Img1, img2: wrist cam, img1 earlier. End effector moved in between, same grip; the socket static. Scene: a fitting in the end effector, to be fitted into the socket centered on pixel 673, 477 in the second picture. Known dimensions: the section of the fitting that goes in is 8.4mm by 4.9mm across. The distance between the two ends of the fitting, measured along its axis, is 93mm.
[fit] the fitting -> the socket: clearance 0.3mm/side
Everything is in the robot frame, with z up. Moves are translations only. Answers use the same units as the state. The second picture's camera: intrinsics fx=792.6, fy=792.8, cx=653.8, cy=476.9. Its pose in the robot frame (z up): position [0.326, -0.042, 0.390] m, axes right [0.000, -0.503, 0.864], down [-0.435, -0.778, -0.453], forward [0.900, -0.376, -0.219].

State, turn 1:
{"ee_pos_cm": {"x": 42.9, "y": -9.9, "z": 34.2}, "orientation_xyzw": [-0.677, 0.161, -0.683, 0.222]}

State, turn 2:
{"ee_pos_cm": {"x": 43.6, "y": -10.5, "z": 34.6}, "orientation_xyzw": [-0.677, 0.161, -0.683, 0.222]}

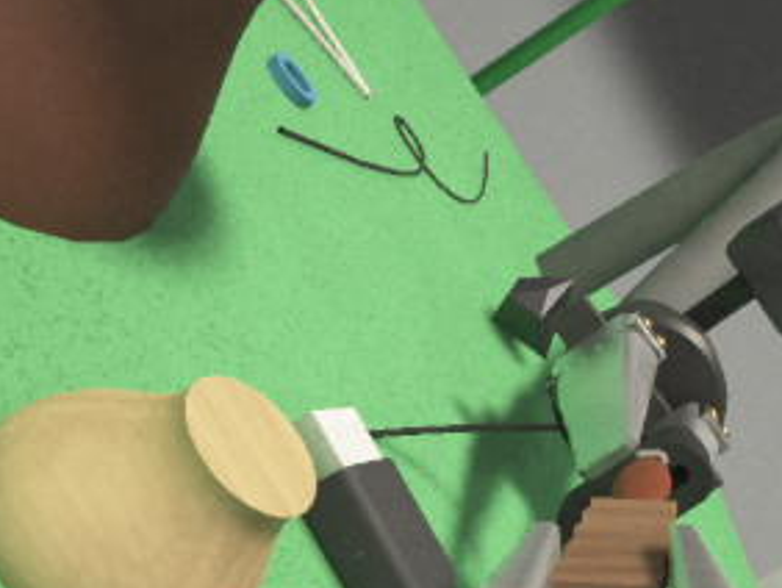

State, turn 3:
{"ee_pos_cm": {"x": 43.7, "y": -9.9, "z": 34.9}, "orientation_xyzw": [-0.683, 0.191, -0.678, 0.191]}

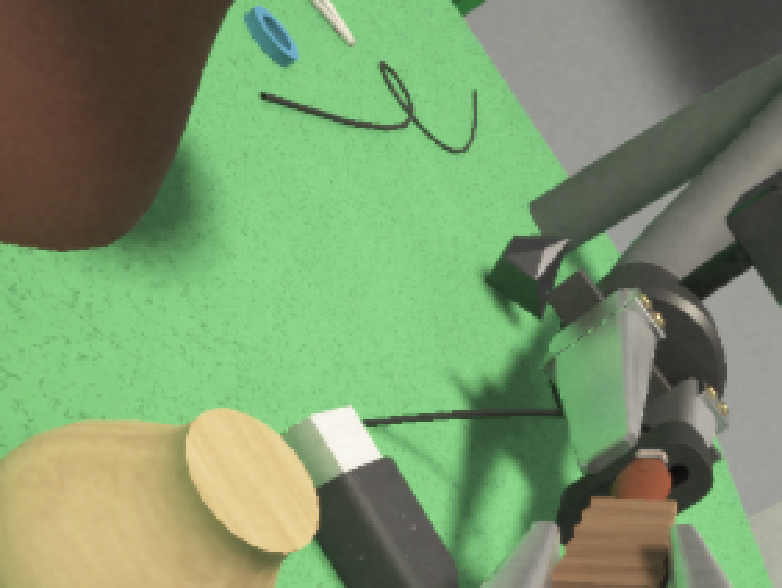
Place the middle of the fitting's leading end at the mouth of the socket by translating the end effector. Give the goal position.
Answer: {"x": 43.9, "y": -10.8, "z": 35.1}
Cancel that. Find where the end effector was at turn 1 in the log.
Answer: {"x": 42.9, "y": -9.9, "z": 34.2}
